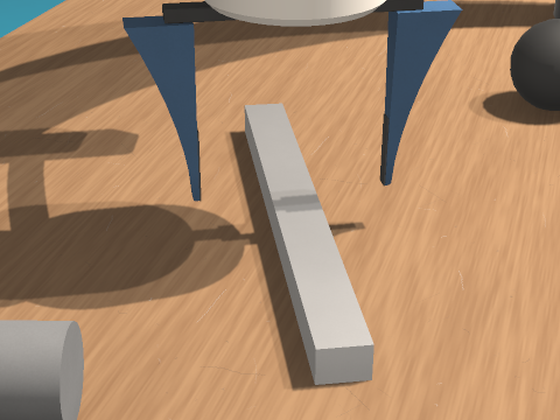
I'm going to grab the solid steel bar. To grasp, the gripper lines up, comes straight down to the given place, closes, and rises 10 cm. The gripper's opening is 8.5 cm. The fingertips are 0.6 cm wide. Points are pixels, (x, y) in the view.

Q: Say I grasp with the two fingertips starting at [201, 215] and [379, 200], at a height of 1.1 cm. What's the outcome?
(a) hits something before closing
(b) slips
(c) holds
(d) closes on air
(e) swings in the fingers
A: c
